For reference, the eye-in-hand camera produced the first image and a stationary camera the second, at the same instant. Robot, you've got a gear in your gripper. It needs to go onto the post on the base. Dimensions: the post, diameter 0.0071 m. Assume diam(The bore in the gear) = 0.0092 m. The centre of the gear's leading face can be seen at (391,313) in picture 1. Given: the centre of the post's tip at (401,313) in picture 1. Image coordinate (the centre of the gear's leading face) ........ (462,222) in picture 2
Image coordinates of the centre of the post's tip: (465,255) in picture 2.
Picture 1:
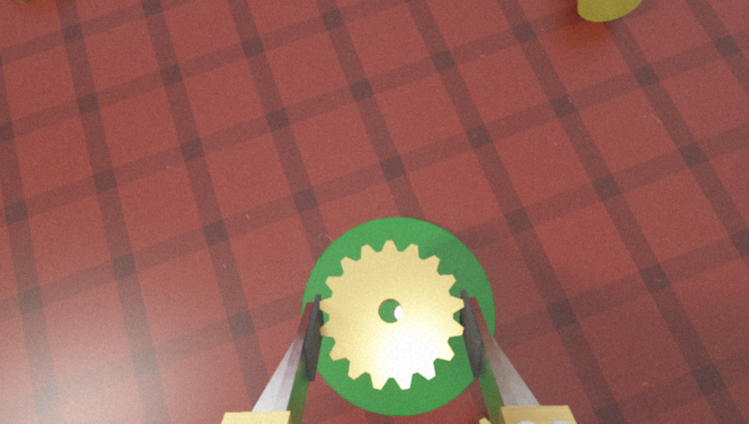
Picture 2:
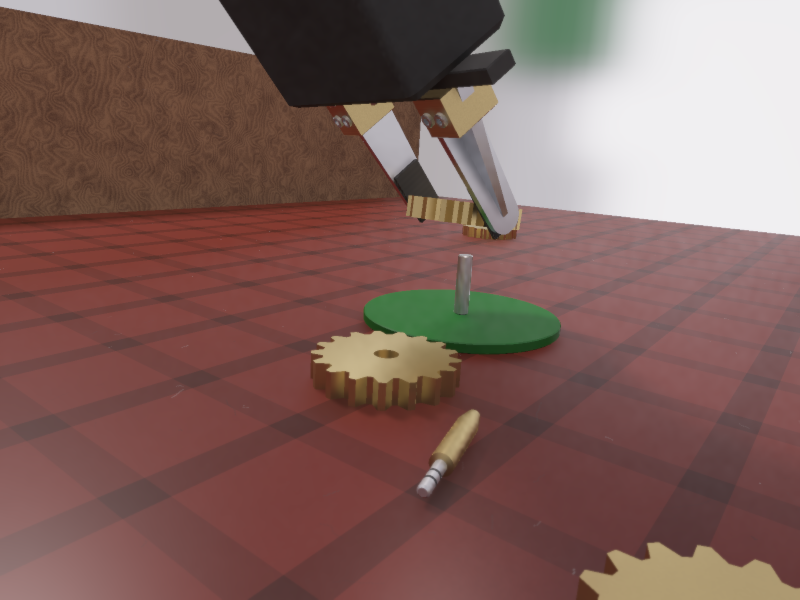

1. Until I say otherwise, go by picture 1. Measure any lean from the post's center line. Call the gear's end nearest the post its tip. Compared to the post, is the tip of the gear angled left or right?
Right.

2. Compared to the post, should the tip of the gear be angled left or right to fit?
Left.

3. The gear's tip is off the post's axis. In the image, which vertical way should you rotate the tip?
Up

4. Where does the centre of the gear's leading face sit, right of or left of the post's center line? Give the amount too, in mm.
Left, 4.5 mm

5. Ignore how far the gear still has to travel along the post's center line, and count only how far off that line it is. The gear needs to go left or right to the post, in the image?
Right

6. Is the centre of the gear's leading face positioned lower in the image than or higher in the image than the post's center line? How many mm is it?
Lower, 0.2 mm
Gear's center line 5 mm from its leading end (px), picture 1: (390,312)
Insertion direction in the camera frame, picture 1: [0.04, 0.24, 0.97]
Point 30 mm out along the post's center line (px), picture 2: (470,191)
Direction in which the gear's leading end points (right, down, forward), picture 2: [-0.12, 0.98, 0.17]
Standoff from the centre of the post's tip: 14.8 mm
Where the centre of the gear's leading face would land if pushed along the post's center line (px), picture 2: (459,253)
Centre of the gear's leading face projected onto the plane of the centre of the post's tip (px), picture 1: (391,313)
